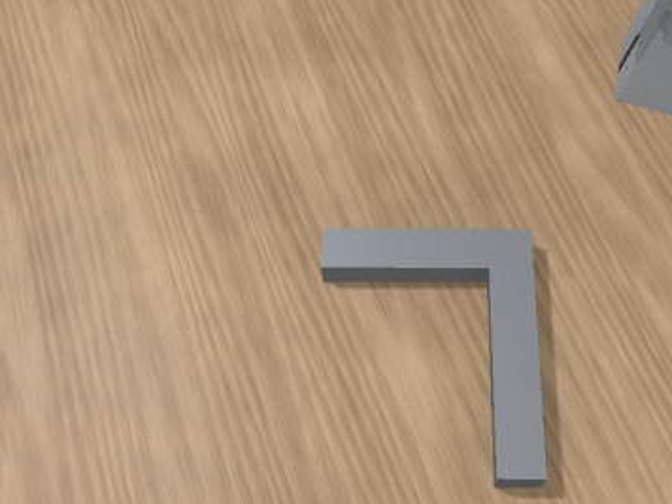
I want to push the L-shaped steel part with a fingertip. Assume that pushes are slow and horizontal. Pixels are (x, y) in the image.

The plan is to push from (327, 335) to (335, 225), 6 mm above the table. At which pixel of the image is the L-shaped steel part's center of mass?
(468, 311)

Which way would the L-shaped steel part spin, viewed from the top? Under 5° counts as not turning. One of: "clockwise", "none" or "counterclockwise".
clockwise
